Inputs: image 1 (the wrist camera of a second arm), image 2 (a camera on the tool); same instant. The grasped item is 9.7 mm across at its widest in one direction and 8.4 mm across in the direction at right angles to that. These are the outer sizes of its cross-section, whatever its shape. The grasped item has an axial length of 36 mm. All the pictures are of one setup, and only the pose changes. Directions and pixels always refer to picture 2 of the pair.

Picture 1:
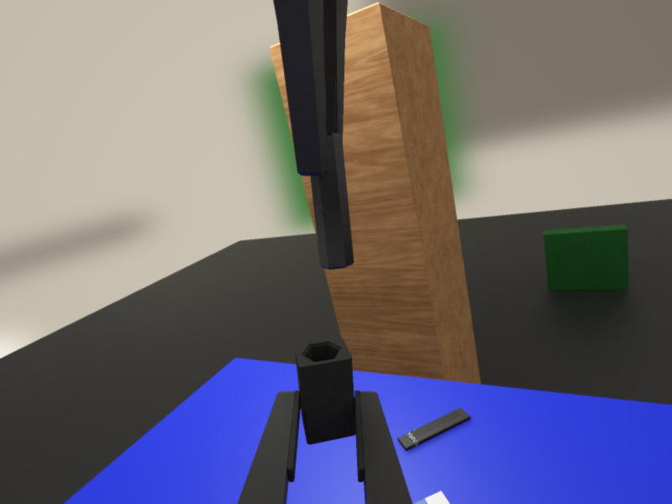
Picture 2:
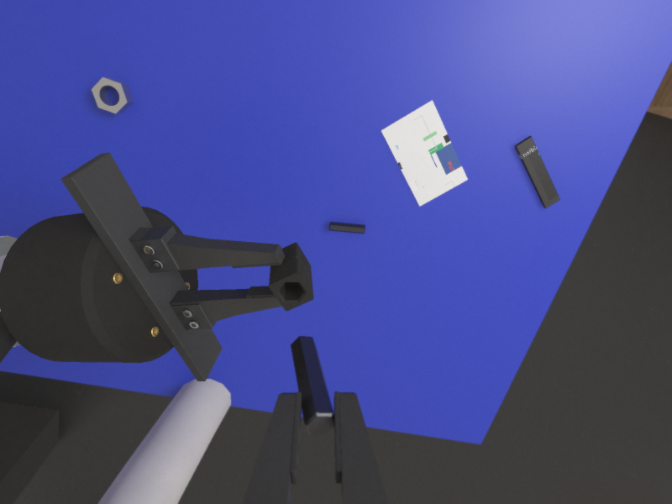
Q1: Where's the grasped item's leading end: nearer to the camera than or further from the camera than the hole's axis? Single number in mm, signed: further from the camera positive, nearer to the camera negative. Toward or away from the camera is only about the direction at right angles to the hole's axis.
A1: 5

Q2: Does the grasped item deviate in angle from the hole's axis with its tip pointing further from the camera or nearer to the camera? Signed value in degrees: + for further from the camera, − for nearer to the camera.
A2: 4

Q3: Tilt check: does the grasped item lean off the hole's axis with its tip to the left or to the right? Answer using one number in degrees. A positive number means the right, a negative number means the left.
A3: -6

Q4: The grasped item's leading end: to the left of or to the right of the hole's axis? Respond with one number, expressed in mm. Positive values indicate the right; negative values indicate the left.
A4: 4

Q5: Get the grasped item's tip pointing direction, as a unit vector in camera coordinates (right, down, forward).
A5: [-0.21, -0.43, 0.88]

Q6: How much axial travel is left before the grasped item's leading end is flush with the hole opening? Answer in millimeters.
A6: 25 mm

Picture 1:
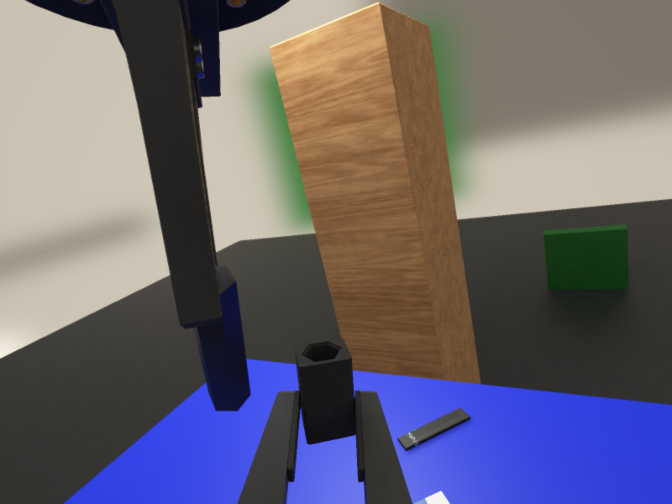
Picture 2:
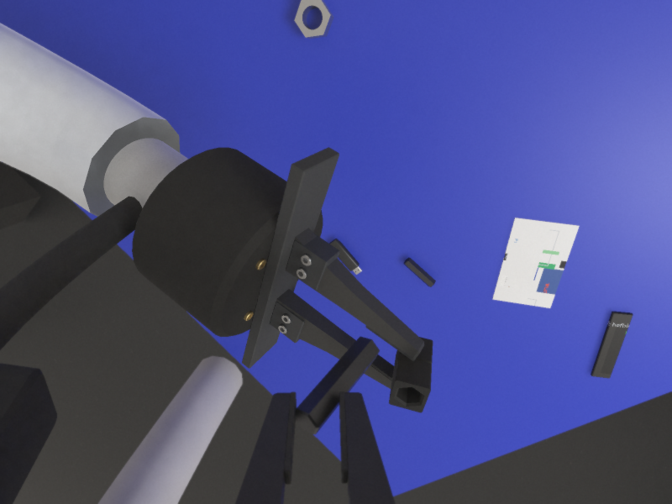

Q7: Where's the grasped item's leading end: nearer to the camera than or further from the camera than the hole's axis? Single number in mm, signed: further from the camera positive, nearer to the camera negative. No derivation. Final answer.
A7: -27

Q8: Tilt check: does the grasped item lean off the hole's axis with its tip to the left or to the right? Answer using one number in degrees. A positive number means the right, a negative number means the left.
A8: 21

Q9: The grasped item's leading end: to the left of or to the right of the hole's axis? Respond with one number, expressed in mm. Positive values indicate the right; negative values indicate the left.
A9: -17

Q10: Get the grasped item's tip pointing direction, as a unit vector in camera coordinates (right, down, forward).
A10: [0.57, -0.45, 0.69]

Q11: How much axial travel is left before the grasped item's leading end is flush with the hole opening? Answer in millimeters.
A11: 3 mm

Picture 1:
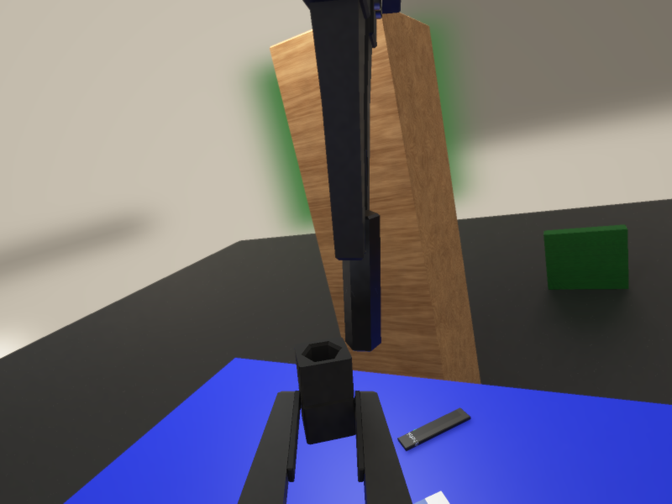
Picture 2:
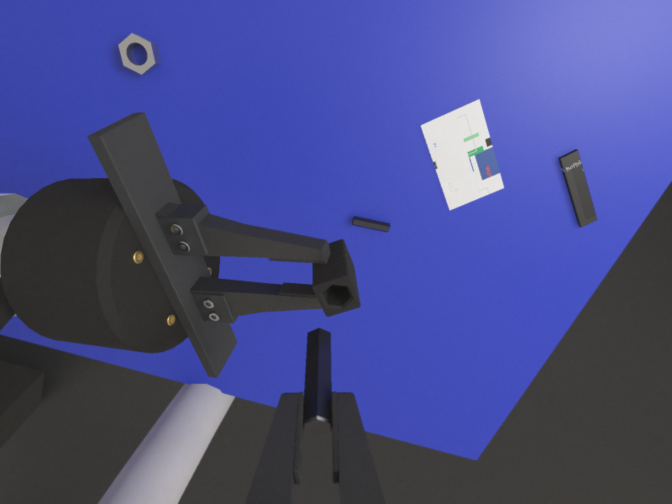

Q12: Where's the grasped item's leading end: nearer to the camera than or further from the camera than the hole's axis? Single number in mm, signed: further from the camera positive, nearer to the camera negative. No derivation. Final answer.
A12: 13

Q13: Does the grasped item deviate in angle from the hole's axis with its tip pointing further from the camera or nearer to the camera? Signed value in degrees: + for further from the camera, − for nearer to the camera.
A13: -2

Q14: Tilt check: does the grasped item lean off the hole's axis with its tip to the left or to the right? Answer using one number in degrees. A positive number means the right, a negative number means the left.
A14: 2

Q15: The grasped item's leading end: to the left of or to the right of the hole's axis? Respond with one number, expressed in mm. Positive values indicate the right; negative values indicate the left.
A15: -7

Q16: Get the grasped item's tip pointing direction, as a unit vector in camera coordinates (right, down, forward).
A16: [-0.02, -0.55, 0.84]

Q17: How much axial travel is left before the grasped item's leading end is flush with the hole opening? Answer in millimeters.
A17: 6 mm

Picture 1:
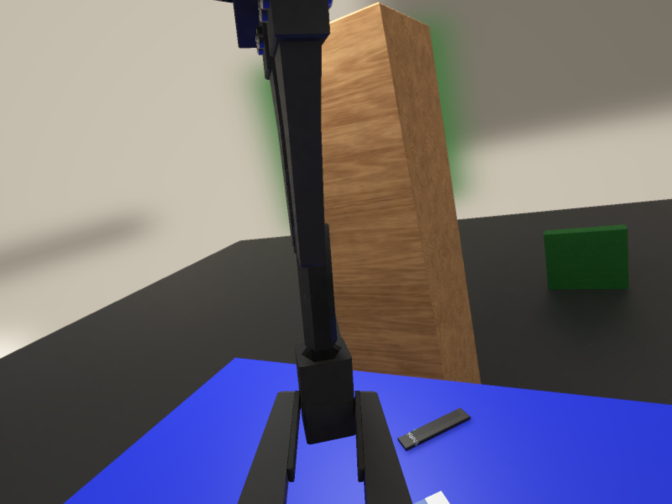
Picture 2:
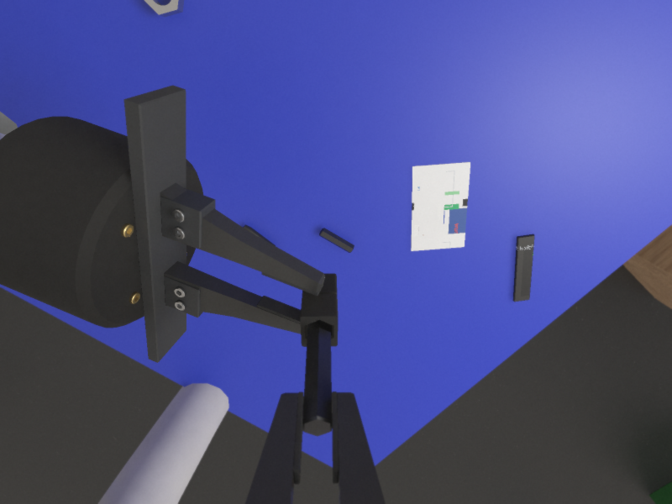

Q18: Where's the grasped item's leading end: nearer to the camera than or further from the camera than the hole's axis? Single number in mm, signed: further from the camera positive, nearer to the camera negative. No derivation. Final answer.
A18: 0

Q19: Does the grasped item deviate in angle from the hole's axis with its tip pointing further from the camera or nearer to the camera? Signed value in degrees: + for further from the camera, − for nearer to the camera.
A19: 0

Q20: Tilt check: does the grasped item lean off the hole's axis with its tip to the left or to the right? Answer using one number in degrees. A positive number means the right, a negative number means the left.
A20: 0

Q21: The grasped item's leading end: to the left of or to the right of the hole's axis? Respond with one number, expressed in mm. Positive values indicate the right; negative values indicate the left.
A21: 0

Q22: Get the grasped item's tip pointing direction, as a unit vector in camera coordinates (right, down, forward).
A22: [-0.02, -0.55, 0.84]

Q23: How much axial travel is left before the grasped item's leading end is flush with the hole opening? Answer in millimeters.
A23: 2 mm

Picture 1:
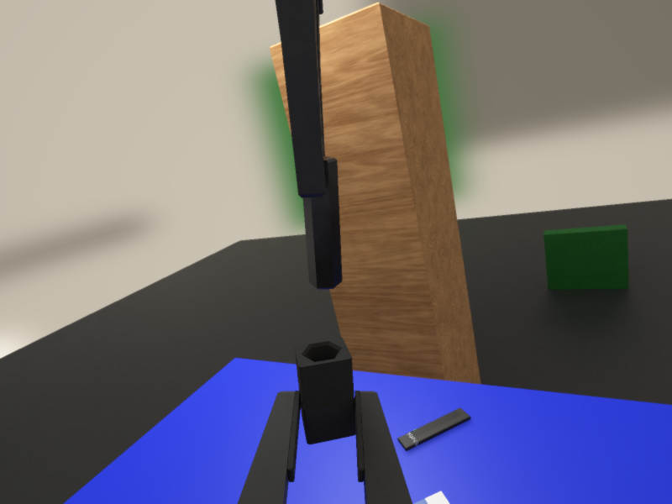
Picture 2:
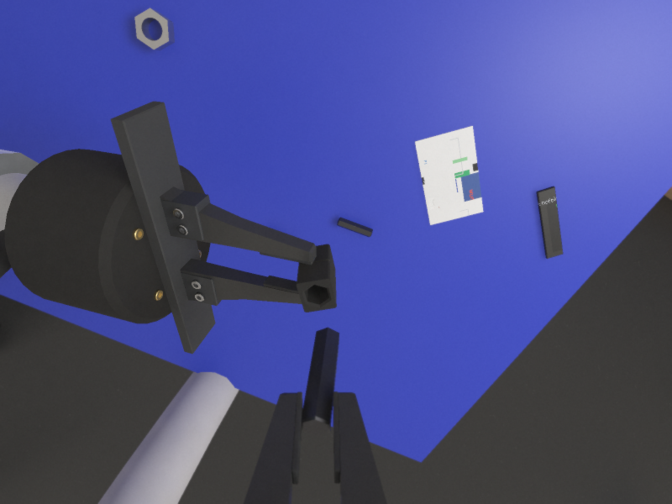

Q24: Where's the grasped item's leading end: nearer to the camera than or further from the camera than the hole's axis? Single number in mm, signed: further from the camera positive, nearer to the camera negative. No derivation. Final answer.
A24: 2

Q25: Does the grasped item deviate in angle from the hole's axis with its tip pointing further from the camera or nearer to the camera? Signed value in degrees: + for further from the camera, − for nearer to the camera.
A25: -1

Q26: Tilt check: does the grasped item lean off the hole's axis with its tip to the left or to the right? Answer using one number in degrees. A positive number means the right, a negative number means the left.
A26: 6

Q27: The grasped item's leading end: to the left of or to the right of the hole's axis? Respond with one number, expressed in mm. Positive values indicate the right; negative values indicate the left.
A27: 4

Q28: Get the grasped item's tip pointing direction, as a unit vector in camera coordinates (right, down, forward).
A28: [0.08, -0.56, 0.83]

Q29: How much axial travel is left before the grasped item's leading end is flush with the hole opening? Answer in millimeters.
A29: 19 mm
